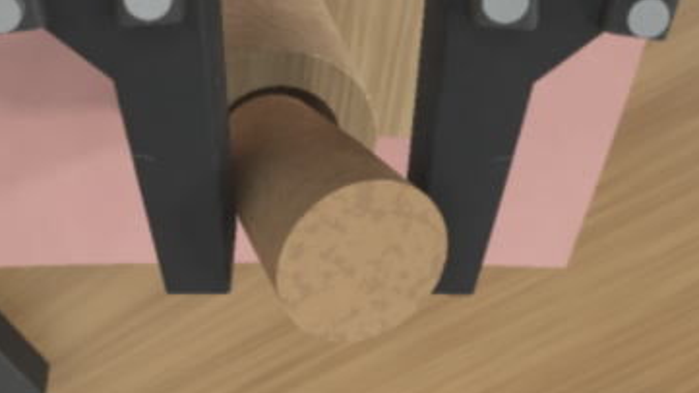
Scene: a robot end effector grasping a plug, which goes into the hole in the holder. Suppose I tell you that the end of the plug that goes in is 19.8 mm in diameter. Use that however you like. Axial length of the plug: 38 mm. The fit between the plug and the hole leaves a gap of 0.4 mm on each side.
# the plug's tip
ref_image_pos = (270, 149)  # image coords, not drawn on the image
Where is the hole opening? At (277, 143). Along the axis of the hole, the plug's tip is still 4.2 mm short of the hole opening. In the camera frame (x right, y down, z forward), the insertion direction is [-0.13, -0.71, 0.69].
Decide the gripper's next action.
Tilt the plug's rear end 12.4° left and 5.6° away from the camera, pivoting on its leading end. Shift the plug 1.2 mm right and 1.7 mm away from the camera. Then guide it straight in.
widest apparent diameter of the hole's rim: 129 px
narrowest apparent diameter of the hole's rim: 111 px
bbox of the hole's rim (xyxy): [212, 85, 341, 197]
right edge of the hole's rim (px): (340, 131)
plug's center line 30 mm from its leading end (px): (340, 234)
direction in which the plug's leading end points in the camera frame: [-0.32, -0.58, 0.75]
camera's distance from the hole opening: 12.4 cm
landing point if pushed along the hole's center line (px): (267, 136)
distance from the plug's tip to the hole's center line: 2.1 mm
